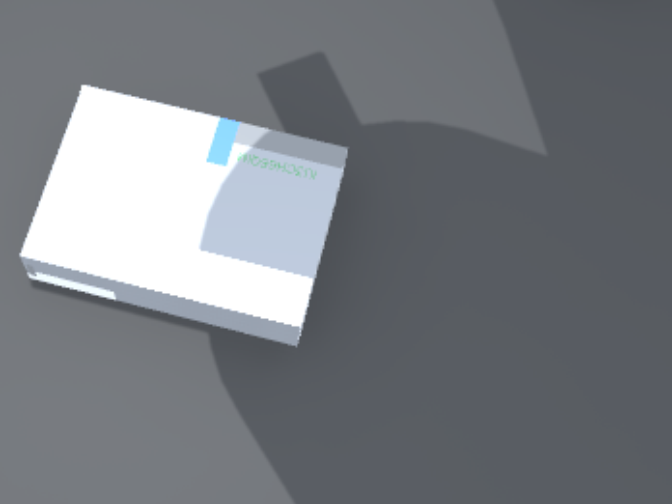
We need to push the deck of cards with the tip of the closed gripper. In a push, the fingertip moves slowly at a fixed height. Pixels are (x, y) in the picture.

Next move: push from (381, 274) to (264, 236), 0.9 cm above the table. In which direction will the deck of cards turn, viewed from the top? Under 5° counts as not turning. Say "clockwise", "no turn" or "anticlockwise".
no turn

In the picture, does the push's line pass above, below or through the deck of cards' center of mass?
Through it

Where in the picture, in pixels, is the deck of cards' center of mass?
(188, 213)

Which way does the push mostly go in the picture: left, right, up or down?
left
